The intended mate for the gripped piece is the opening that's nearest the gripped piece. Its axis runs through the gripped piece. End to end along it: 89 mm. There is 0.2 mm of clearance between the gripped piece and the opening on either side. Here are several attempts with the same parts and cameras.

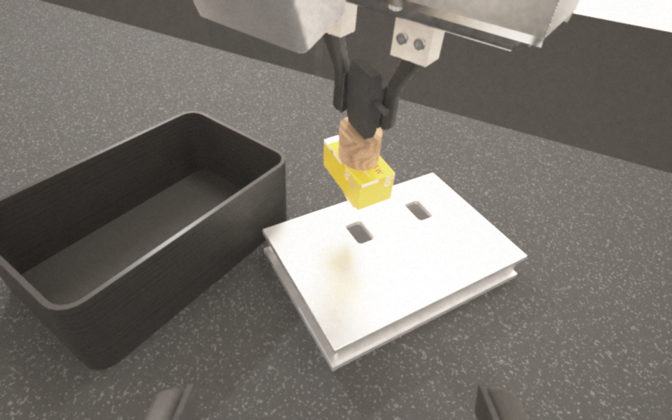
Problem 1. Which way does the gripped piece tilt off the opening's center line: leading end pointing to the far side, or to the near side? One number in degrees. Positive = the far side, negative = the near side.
+5

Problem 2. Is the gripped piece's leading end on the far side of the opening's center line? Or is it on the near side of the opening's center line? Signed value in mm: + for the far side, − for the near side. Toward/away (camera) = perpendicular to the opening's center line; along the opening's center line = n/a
+4.1

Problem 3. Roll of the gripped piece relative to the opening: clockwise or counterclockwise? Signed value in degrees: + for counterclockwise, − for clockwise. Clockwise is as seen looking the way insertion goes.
-2

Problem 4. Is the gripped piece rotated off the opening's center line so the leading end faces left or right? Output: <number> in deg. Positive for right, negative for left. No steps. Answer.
+1

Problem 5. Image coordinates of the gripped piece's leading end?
(354, 202)

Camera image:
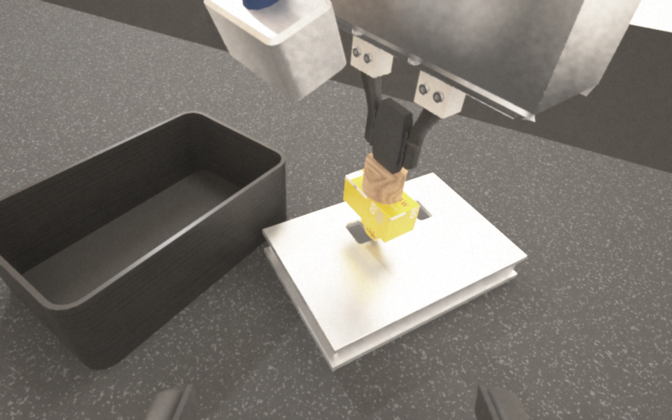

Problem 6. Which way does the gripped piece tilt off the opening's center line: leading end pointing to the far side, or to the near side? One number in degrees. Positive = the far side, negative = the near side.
0

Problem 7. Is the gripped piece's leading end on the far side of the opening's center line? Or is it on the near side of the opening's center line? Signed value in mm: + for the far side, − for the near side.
-3.9

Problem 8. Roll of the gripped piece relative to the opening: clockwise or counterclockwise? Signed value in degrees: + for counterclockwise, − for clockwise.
+3

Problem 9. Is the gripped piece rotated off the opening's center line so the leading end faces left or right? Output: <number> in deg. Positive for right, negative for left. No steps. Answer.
0

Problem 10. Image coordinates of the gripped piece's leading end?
(373, 235)

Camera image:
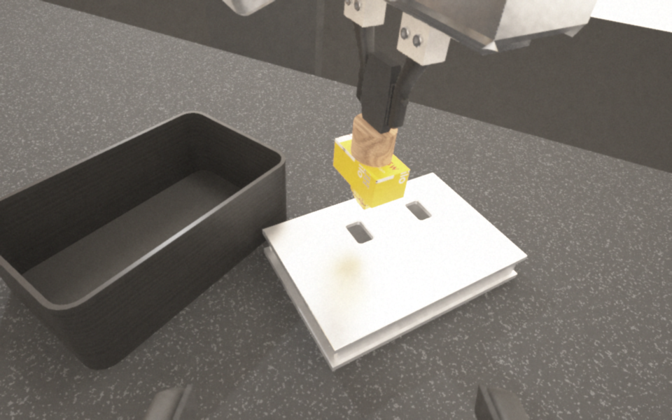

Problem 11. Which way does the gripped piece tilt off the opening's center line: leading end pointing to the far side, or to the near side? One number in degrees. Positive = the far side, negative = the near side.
0

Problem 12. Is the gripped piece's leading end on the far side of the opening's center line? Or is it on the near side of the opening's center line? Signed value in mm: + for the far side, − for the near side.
0.0

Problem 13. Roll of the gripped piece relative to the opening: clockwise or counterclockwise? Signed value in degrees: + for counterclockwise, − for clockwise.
0

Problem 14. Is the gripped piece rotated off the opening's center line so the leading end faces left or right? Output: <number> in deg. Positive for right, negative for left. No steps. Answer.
0

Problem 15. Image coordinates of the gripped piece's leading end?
(363, 204)
